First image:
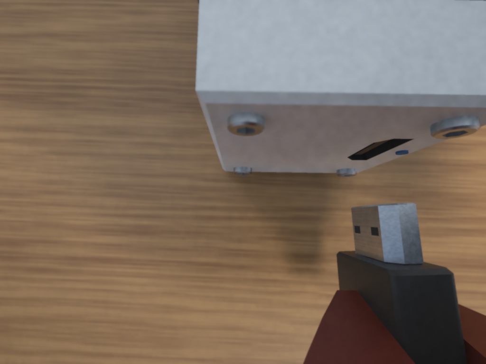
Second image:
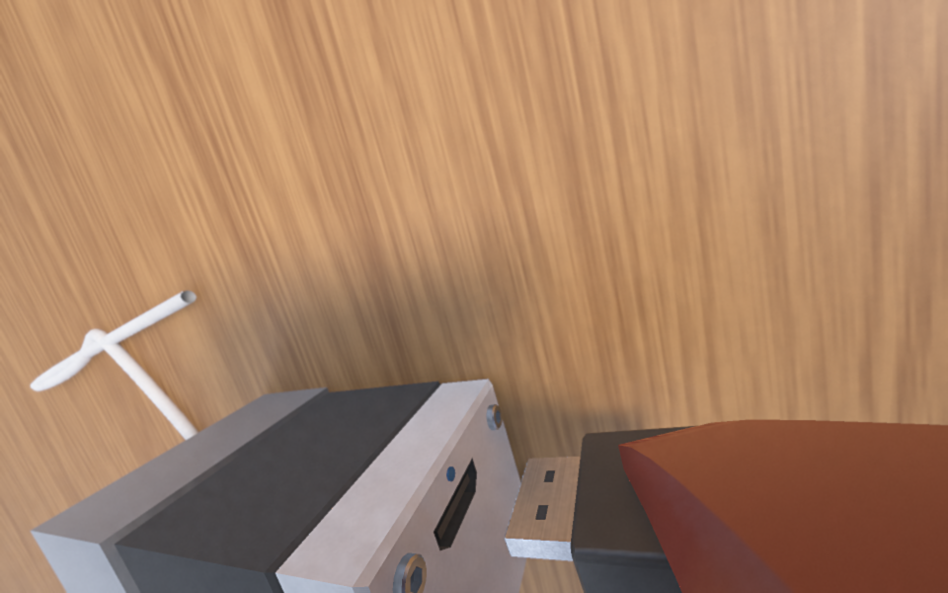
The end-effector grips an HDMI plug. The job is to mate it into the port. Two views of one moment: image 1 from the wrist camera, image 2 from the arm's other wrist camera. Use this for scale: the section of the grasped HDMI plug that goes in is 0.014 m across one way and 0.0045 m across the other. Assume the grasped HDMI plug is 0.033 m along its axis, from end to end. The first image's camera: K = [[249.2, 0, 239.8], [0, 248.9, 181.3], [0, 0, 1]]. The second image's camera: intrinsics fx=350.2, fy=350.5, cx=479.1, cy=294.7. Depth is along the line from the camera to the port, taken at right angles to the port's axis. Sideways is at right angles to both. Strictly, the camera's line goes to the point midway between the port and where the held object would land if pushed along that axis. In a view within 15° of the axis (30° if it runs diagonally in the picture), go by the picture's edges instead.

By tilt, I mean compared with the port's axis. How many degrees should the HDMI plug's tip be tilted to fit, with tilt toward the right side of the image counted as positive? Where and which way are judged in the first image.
2°

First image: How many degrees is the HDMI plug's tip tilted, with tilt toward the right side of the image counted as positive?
-2°
